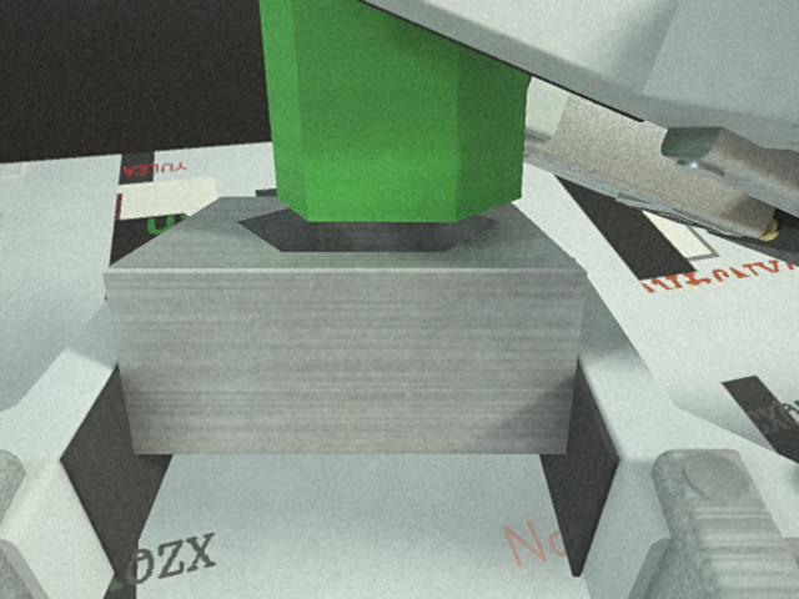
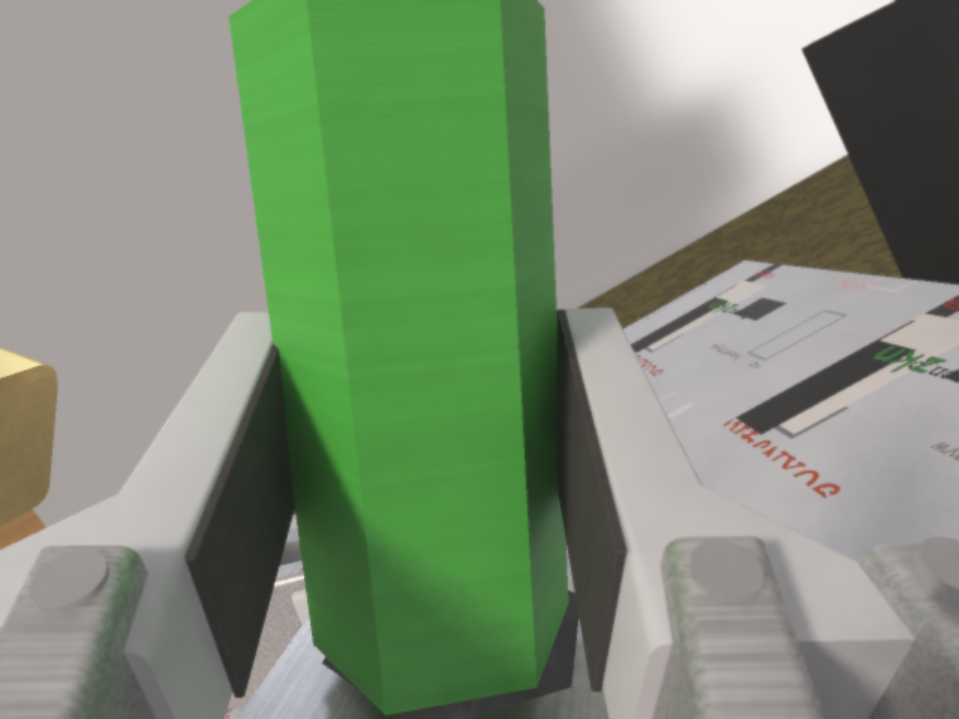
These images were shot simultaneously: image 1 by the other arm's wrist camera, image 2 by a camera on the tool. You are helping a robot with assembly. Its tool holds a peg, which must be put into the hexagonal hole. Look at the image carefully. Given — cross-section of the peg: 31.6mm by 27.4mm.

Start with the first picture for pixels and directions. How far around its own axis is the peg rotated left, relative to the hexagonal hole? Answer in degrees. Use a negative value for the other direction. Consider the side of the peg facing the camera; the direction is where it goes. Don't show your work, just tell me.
7

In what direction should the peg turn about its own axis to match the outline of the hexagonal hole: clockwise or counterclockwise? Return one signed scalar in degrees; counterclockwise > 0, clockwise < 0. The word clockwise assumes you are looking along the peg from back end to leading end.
7

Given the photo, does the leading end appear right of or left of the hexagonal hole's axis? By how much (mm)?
right, 4 mm

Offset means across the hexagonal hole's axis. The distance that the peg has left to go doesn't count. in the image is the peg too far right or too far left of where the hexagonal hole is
too far right

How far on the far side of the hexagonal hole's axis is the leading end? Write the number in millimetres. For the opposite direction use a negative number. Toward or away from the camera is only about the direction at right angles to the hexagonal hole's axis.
-1

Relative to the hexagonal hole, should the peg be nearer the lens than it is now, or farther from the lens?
Farther

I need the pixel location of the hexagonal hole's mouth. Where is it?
(368, 221)

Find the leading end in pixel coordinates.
(396, 198)

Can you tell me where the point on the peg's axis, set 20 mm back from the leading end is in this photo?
(392, 27)

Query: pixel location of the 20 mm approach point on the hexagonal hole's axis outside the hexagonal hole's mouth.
(366, 57)

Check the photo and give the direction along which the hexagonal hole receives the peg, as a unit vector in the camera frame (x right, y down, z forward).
[0.00, 0.94, 0.34]

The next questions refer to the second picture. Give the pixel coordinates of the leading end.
(444, 623)

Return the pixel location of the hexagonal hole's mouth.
(458, 627)

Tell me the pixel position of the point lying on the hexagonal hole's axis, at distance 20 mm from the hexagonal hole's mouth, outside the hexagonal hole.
(445, 483)

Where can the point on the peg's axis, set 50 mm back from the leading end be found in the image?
(408, 205)

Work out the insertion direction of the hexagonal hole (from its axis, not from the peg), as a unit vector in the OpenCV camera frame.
[0.07, 0.97, 0.24]

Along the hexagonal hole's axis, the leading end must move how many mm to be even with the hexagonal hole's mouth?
3 mm

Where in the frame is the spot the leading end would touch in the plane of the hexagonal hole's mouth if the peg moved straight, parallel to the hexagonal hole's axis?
(446, 645)

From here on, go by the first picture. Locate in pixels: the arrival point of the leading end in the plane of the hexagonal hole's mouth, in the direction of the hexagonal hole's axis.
(395, 222)

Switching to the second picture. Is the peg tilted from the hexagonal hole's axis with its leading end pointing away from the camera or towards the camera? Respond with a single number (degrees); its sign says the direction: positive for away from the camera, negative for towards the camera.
-1
